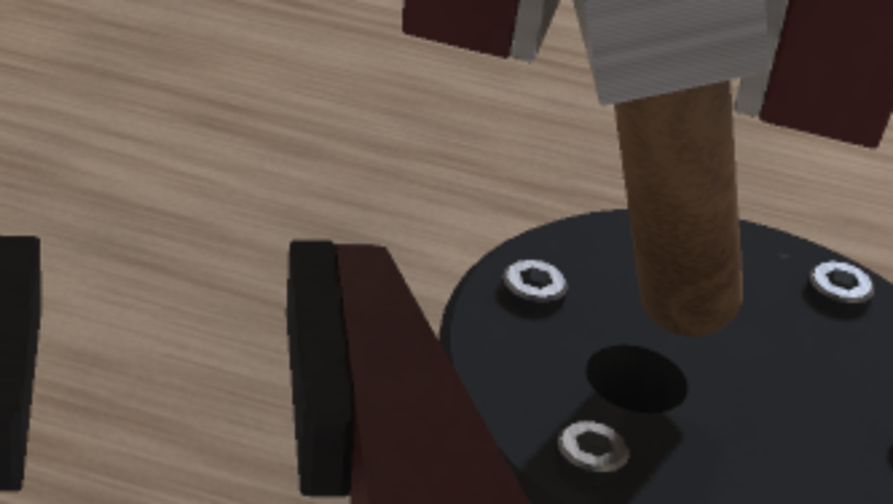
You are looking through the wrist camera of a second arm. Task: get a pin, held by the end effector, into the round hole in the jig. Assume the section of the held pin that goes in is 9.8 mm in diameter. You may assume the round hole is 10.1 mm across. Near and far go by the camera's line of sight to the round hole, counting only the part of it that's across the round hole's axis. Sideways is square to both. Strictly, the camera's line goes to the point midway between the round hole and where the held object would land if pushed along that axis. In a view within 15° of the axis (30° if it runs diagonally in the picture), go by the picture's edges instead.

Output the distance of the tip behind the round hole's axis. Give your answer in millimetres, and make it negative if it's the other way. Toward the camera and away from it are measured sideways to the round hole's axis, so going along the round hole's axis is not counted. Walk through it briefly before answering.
Tip at x=691, y=291, round hole at x=636, y=378
Gap along the axis ≈ 10.6 mm
Pushed straight in, it lands at x=670, y=374
Its miss has a component of 13.3 px away from the viewer
Scale that way ≈ 6.35 px/mm
Offset = 13.3 / 6.35 = 2.1 mm
Answer: 2.1
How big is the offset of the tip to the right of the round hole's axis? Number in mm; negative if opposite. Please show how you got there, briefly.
Tip at x=691, y=291, round hole at x=636, y=378
Gap along the axis ≈ 10.6 mm
Pushed straight in, it lands at x=670, y=374
Its miss has a component of 32.1 px to the right
Scale that way ≈ 10.39 px/mm
Offset = 32.1 / 10.39 = 3.1 mm
Answer: 3.1
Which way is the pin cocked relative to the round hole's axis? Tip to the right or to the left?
right
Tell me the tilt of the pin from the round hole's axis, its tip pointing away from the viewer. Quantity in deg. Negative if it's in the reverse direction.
26
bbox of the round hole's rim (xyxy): [586, 345, 687, 413]
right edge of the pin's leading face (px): x=742, y=301
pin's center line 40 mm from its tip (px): x=667, y=55
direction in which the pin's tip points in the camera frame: [0.25, 0.60, 0.76]
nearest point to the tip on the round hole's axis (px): x=656, y=295
